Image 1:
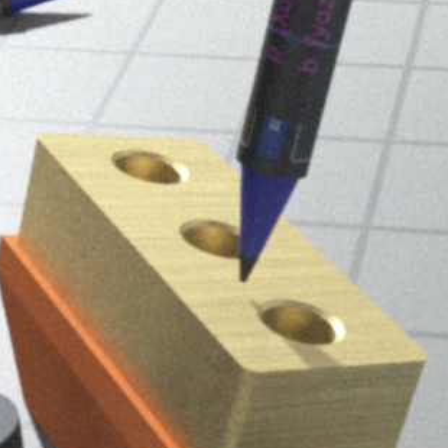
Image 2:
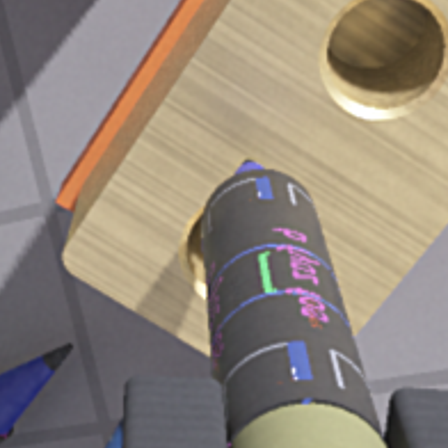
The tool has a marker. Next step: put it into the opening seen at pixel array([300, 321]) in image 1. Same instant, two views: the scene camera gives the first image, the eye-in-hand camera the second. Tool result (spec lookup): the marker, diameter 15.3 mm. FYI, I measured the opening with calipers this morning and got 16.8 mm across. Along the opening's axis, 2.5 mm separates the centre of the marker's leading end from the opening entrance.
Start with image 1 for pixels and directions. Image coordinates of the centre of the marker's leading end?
(242,281)
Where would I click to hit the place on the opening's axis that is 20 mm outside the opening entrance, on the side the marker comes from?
(325,238)
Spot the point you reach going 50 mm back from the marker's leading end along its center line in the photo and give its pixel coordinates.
(298,57)
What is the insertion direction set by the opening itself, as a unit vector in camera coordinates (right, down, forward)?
[-0.28, 0.85, 0.45]
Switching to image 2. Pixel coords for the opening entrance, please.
(239,252)
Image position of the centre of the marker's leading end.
(247,163)
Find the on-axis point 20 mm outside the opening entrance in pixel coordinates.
(240,306)
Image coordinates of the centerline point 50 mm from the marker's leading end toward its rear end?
(271,291)
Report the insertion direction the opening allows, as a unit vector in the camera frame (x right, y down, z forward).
[0.12, -0.48, 0.87]
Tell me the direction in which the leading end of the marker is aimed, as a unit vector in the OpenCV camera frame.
[0.08, -0.45, 0.89]
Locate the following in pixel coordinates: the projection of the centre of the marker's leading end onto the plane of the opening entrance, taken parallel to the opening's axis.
(247,158)
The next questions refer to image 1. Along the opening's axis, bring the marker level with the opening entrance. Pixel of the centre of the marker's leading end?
(240,291)
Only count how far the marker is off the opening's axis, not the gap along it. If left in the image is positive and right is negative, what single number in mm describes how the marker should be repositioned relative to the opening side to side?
-14.2 mm
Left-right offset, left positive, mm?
14.2 mm
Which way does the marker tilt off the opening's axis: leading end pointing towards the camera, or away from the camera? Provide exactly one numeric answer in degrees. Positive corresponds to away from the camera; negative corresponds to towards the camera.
-3
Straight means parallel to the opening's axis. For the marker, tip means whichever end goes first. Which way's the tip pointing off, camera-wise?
Toward the camera.
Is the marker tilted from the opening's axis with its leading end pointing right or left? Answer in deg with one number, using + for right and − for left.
1
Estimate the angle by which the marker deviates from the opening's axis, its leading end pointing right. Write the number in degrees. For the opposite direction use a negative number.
1
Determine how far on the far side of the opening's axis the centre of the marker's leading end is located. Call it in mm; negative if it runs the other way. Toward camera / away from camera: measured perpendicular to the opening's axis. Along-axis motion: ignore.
6.0
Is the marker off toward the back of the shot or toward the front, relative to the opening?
Toward the back
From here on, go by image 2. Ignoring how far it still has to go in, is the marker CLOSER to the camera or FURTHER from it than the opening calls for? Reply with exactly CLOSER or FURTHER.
CLOSER
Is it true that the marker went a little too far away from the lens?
No
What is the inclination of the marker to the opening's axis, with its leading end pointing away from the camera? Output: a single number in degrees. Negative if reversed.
2
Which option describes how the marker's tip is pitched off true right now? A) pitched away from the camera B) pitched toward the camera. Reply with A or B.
A
